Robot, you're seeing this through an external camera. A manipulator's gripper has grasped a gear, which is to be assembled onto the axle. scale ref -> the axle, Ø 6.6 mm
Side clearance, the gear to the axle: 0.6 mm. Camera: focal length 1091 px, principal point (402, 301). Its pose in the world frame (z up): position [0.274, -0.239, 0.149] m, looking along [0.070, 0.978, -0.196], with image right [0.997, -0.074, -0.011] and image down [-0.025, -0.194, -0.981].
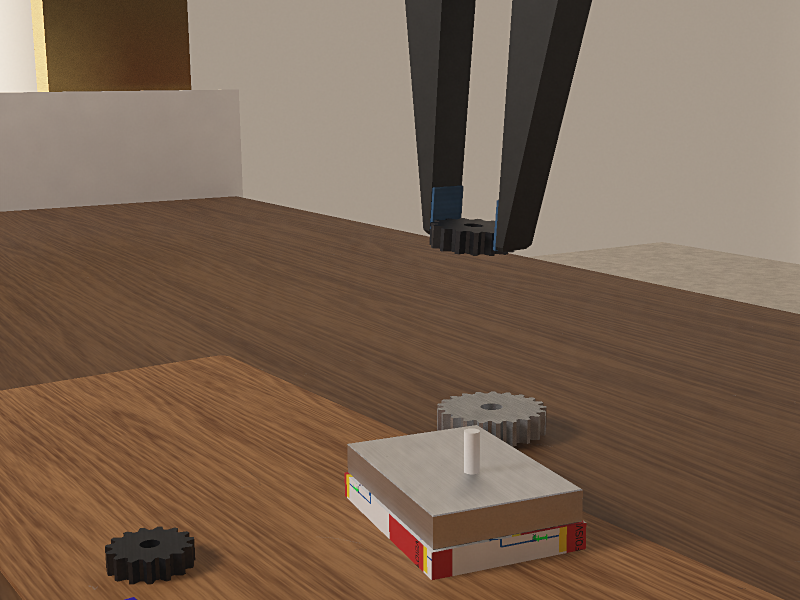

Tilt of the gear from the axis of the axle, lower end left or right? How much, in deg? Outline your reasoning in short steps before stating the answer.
Lower end at (471, 247)
10 mm back along its center line: (473, 222)
If it were straight, that would be at (472, 221)
The difference has a component of 1.7 px right
At about 2.59 px/mm, that's 1.7 / 2.59 = 0.7 mm
Its top leans asin(0.7 / 10) = 4° that way, so its lower end points left
So: 4° left
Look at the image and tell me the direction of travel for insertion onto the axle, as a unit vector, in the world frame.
[0.00, 0.00, -1.00]
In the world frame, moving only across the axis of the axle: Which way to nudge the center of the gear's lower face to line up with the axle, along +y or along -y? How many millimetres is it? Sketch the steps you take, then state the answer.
Move right ≈ 0.1 mm, along [0.99, -0.14, 0.00]
Move farther from the camera ≈ 0.1 mm, along [0.14, 0.99, 0.00]
y: 0.1 × -0.14 + 0.1 × 0.99 = 0.1 mm
So: 0.1 mm +y
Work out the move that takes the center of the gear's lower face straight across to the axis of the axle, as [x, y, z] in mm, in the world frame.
[0.1, 0.1, 0.0]
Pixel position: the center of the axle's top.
(471, 430)
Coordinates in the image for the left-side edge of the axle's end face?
(463, 430)
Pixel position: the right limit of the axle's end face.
(480, 431)
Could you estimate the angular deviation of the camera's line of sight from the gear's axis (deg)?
79
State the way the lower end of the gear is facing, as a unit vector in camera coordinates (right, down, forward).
[-0.05, 0.97, 0.24]
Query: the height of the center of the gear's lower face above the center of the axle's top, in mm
74.7
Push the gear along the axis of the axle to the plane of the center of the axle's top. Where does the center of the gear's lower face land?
(471, 431)
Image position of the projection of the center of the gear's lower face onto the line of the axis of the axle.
(472, 247)
